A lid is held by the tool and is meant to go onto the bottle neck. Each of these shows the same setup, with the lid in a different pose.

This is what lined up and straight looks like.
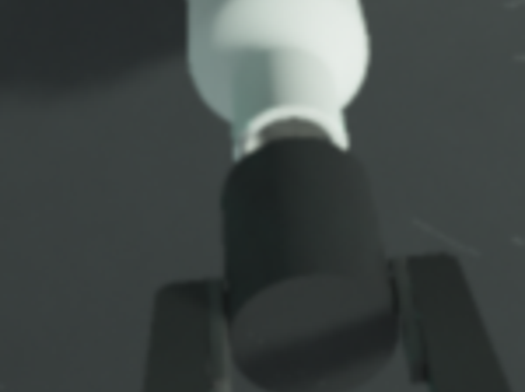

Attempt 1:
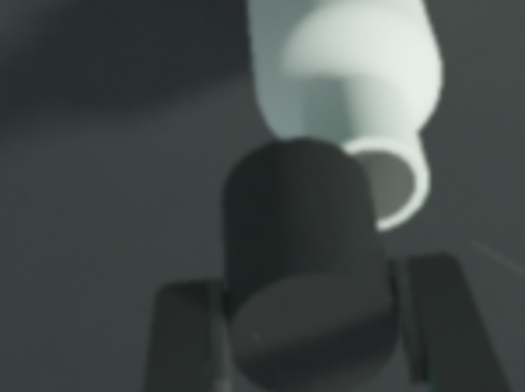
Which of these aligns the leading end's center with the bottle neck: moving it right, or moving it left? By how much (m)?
Right, 0.0103 m
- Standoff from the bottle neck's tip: 0.0003 m
